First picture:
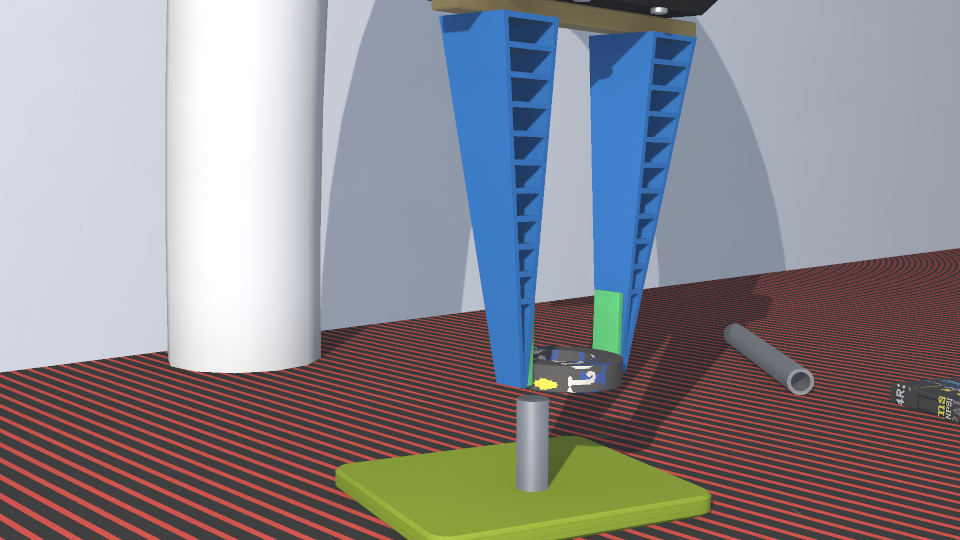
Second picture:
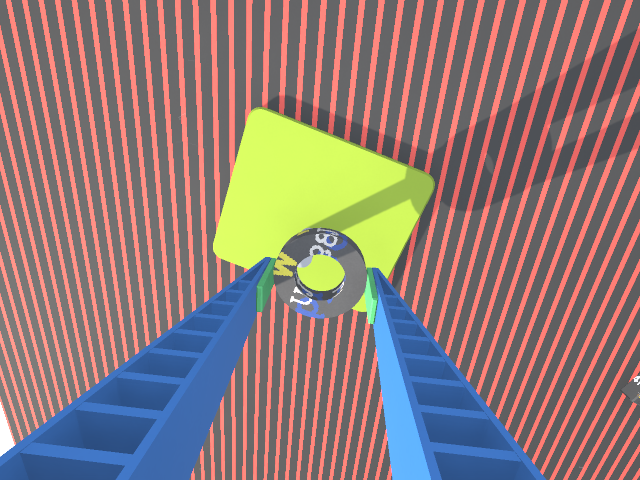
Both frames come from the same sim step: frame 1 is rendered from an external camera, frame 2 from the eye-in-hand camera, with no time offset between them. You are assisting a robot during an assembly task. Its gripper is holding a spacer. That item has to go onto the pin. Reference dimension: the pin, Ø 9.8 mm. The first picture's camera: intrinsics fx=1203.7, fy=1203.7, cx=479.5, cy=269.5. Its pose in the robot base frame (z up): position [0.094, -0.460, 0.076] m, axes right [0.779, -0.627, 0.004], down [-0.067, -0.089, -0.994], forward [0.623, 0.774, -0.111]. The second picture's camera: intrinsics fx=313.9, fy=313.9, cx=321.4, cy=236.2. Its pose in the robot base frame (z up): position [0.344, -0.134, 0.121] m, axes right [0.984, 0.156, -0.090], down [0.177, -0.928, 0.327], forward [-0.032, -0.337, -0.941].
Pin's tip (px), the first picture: x=532, y=398
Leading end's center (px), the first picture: x=560, y=381
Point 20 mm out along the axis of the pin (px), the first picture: x=533, y=333
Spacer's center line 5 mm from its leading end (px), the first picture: x=561, y=365
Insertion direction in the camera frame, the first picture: [0.00, 0.99, 0.11]
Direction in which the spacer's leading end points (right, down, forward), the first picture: [-0.03, 1.00, 0.09]
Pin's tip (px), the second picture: x=300, y=257
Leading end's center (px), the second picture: x=321, y=269
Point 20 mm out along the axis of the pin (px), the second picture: x=292, y=278
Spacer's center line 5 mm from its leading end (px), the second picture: x=320, y=274
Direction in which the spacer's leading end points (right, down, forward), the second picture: [0.06, -0.33, 0.94]
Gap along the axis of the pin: 0.4 cm
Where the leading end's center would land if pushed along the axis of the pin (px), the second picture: x=321, y=265
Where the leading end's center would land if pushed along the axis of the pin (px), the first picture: x=560, y=395
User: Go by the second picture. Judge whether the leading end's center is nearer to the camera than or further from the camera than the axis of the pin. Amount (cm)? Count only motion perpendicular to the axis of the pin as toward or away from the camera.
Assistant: Further, 0.1 cm
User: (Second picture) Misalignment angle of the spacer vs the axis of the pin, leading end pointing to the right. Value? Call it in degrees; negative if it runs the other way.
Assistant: -1.7
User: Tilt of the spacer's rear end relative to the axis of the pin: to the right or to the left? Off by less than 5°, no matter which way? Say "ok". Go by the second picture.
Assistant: ok
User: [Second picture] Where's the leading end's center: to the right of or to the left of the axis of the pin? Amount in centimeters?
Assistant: Right, 1.0 cm
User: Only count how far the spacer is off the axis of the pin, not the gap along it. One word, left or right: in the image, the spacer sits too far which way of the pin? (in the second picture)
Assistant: right
